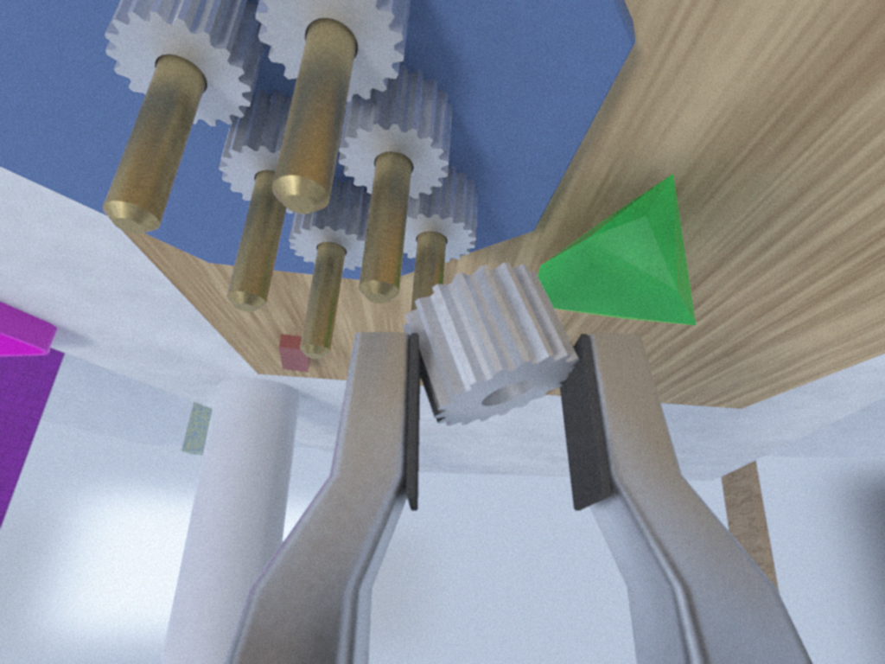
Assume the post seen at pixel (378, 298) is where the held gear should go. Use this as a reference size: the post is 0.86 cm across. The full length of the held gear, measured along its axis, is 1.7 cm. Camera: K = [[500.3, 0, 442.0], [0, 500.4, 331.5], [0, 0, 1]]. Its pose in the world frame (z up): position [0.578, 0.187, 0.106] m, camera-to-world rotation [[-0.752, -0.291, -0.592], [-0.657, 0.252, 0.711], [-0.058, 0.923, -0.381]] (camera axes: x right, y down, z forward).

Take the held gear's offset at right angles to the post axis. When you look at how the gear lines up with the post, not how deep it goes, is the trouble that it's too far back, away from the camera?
No
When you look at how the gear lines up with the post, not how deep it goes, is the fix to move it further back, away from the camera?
Yes
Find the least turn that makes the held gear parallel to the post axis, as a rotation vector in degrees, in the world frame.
[-17, 14, 0]
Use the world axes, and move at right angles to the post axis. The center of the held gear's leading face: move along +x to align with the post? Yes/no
Yes
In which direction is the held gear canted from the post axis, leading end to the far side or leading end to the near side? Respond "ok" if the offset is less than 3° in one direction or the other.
Far side
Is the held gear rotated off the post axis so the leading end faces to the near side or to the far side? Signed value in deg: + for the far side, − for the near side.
5
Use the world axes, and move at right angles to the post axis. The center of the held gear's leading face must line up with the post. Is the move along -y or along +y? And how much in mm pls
+y, 21.5 mm
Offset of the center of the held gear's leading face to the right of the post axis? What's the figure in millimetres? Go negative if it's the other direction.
18.2
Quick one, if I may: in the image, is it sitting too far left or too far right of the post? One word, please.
right
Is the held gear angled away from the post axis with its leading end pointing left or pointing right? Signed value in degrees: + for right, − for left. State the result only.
-22
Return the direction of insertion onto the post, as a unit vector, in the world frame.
[0.00, 0.00, -1.00]
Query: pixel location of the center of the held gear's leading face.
(471, 306)
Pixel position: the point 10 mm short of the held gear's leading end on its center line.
(491, 354)
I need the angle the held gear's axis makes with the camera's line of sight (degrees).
64°
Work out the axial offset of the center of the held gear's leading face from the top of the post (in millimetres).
6.5 mm
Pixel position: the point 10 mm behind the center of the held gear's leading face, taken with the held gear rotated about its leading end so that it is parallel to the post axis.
(469, 358)
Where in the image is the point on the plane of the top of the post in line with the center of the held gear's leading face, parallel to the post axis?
(472, 275)
